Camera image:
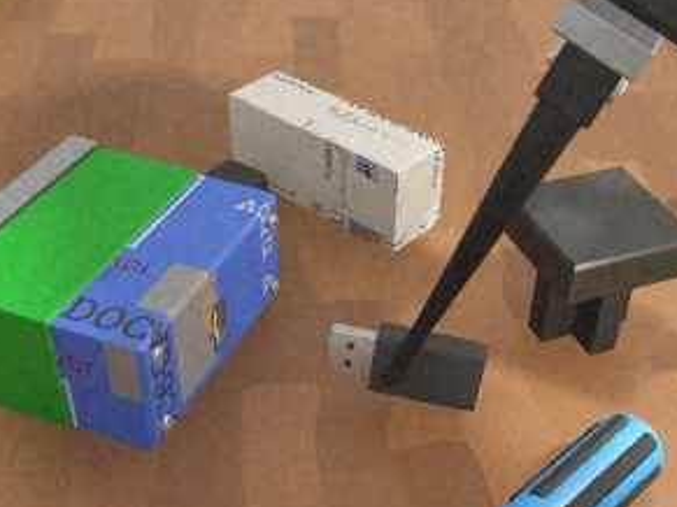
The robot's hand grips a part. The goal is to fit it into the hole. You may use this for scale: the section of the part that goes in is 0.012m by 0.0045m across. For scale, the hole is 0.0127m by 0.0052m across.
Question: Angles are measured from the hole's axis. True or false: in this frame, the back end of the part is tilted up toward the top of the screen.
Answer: True

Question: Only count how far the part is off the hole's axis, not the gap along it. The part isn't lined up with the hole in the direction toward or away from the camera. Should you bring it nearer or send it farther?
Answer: Nearer

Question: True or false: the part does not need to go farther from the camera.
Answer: True

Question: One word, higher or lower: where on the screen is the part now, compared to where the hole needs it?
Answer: higher

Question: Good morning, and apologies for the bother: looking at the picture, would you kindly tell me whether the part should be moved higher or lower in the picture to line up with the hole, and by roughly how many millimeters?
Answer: Lower, by 3 mm

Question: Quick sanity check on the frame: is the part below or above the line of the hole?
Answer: Above

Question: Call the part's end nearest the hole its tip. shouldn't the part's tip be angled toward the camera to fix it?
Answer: no
